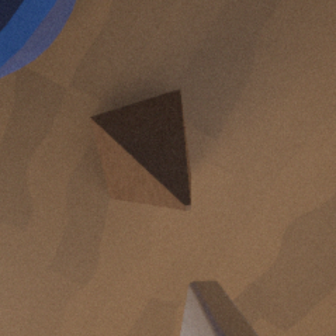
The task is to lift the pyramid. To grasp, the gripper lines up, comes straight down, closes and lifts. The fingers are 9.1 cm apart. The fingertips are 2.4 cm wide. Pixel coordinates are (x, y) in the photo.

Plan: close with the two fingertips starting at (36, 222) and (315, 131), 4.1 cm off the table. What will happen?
It's held firmly, and lifts cleanly.
